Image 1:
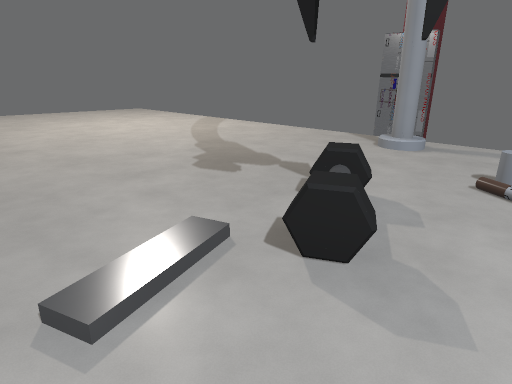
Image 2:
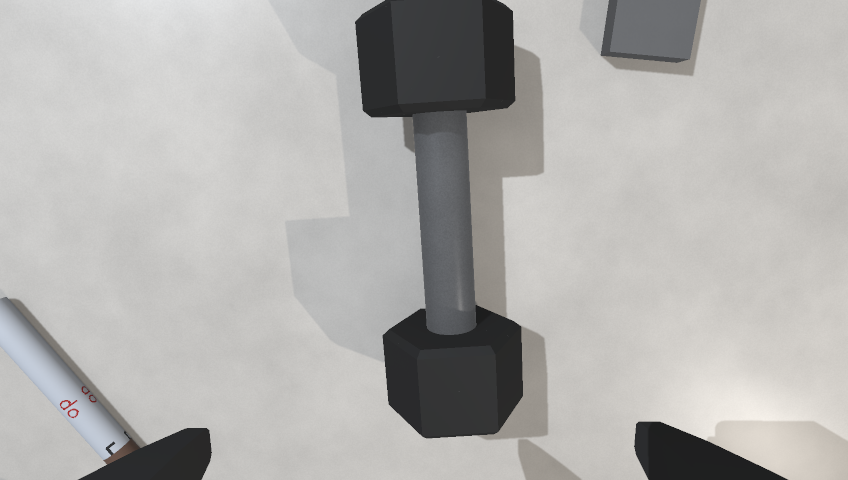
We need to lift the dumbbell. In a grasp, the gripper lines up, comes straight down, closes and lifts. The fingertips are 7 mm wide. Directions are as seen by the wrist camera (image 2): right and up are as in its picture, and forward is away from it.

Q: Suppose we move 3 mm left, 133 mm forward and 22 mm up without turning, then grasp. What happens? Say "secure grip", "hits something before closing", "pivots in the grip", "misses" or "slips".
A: pivots in the grip
